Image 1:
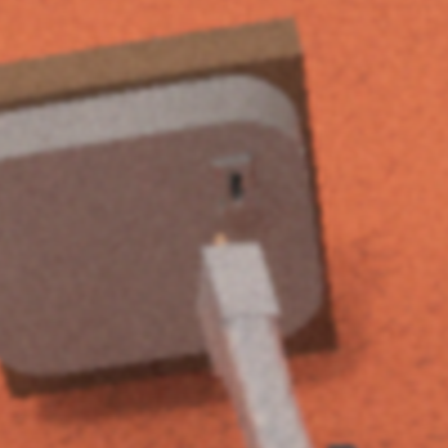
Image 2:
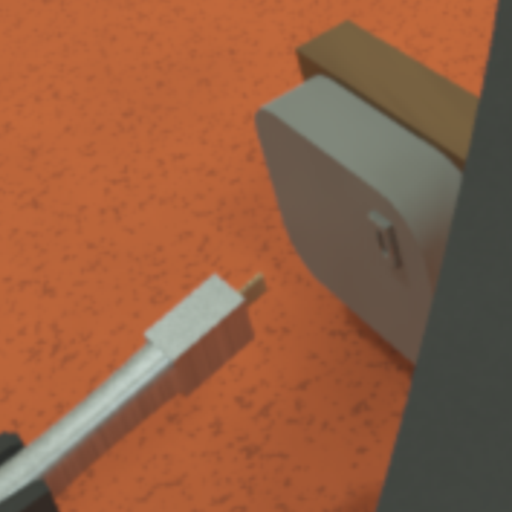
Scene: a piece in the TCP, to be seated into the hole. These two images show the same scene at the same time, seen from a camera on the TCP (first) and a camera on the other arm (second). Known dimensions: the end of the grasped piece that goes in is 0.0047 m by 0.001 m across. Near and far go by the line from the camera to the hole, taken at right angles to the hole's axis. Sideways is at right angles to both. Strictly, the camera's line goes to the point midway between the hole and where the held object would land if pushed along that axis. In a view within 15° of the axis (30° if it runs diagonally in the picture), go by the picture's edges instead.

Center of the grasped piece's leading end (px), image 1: (218, 248)
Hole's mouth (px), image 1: (237, 187)
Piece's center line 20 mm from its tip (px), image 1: (249, 350)
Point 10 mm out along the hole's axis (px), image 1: (242, 227)
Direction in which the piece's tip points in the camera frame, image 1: [-0.26, -0.68, 0.68]
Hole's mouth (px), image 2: (381, 242)
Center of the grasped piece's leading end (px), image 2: (263, 281)
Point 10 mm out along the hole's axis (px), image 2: (331, 276)
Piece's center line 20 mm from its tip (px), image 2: (159, 371)
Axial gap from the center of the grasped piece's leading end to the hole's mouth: 19.8 mm
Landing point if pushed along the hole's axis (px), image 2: (365, 214)
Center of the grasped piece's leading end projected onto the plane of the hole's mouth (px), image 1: (210, 166)

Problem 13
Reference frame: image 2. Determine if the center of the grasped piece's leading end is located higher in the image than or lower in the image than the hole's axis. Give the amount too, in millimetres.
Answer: Higher, 5.4 mm

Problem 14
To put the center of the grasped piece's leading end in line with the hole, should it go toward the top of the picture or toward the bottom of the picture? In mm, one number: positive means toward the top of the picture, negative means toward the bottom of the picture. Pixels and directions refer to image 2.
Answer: -5.4

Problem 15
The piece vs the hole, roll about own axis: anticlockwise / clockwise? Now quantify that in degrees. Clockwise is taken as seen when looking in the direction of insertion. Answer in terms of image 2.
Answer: Hard to tell from this view: somewhere between 25° clockwise and 11° anticlockwise. A closer look or another angle would help.

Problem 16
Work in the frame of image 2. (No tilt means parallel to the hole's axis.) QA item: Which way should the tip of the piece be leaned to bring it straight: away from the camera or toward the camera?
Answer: The tip should be leaned 2° toward the camera.

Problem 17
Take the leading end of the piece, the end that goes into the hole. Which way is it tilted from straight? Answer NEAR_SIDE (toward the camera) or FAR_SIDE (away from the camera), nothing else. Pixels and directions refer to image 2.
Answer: FAR_SIDE

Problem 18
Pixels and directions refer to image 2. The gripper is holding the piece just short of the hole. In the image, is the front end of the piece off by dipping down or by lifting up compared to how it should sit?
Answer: up

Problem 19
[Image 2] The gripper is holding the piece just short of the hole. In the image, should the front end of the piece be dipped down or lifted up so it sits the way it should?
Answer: down
